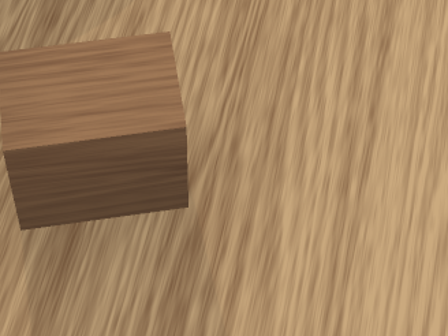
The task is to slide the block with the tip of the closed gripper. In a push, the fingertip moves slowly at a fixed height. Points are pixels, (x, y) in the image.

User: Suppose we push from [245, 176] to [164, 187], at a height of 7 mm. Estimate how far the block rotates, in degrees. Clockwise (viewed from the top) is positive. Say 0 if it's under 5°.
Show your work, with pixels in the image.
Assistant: In the image, it goes mostly left.
The center of mass is at [94, 131]. Projected to the push's height, it's at [97, 156].
The push's line passes below the center of mass.
Pushing left, below the center of mass, turns it clockwise.
Answer: 8
